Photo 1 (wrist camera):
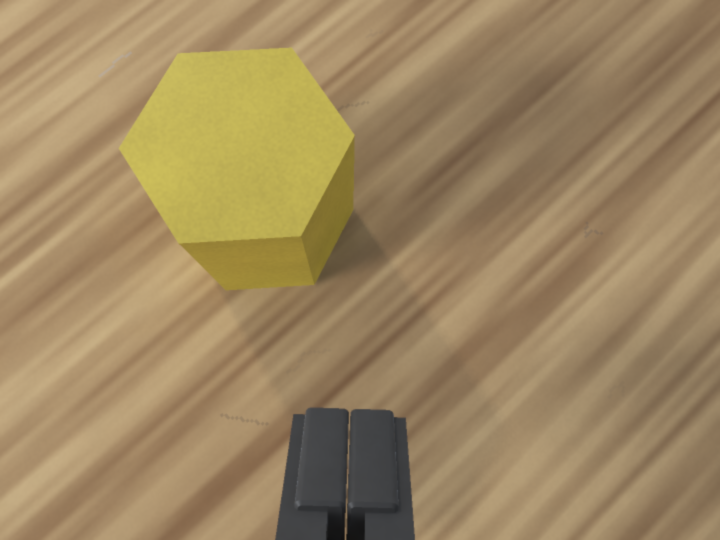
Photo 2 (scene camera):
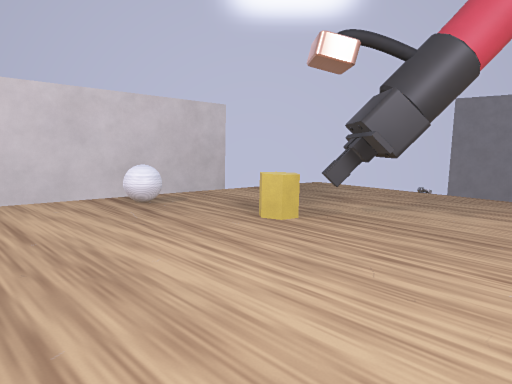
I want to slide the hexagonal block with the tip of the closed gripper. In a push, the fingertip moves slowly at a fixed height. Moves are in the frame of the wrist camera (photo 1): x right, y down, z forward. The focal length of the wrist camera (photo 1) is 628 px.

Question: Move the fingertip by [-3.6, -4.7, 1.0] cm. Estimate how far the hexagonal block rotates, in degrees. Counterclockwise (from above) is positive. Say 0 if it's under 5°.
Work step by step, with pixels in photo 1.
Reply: The push goes from [348, 451] to [153, 180].
In photo 1, it goes mostly up.
The center of mass is at [254, 183]. Projected to the push's height, it's at [244, 158].
The push's line passes left of the center of mass.
Pushing up, left of the center of mass, turns it clockwise.
Answer: -37
